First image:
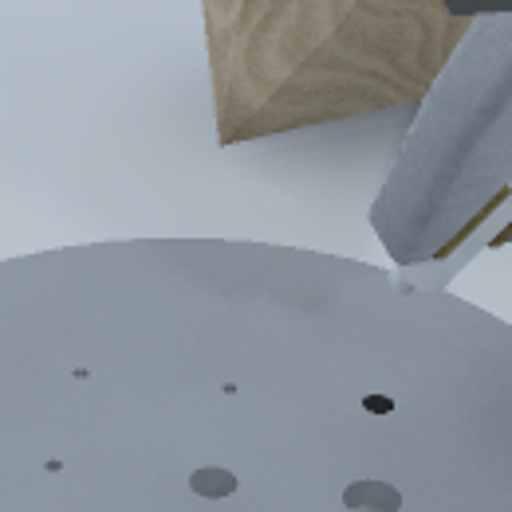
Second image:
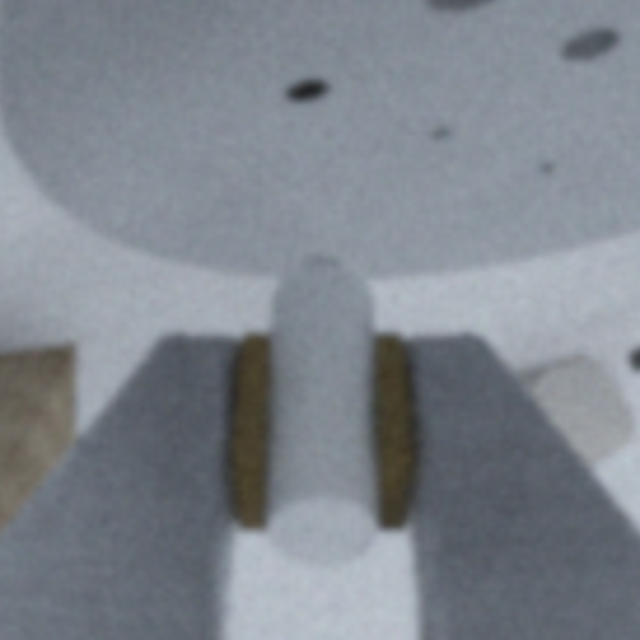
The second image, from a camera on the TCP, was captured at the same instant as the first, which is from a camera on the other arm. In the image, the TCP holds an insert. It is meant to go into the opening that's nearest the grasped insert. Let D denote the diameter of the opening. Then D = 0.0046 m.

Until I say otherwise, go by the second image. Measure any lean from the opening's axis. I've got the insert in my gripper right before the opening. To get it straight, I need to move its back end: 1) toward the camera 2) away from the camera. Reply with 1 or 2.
2
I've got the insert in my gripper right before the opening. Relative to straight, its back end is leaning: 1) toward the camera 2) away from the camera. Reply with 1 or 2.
1
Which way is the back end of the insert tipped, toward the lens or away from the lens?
Toward the lens
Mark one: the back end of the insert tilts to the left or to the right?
left
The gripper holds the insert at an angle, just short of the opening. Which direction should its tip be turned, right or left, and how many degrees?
Left, 7 degrees
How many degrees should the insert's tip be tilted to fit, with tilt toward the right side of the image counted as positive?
-7°
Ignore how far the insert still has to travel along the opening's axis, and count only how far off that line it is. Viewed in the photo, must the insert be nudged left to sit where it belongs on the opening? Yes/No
No
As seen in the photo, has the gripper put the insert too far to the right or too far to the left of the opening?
It has put it too far to the left.
